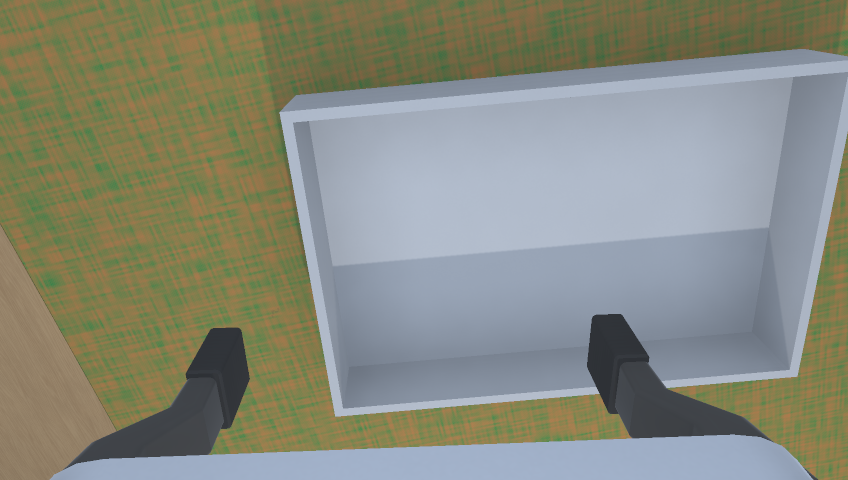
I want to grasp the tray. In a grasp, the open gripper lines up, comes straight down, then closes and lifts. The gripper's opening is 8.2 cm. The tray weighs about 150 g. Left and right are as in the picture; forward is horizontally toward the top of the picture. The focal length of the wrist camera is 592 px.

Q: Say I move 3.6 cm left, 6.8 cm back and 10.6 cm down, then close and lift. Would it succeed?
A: Yes

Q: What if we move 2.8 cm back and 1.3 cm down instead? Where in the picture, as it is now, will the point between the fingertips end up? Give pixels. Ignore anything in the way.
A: [417, 406]
